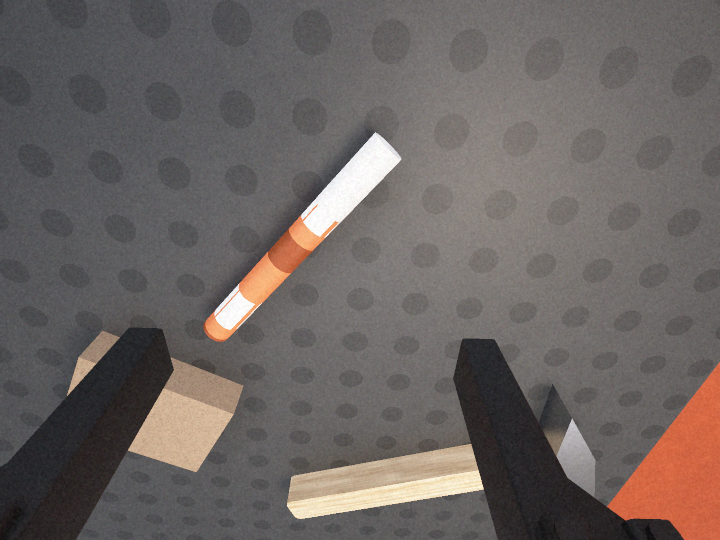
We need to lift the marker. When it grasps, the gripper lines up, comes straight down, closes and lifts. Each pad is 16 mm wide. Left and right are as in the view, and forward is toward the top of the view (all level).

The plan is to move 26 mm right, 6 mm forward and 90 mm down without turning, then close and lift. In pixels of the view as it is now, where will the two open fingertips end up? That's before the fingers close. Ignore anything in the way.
[303, 209] and [472, 215]

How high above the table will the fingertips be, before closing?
10 mm

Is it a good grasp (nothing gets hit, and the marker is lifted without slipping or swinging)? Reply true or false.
false
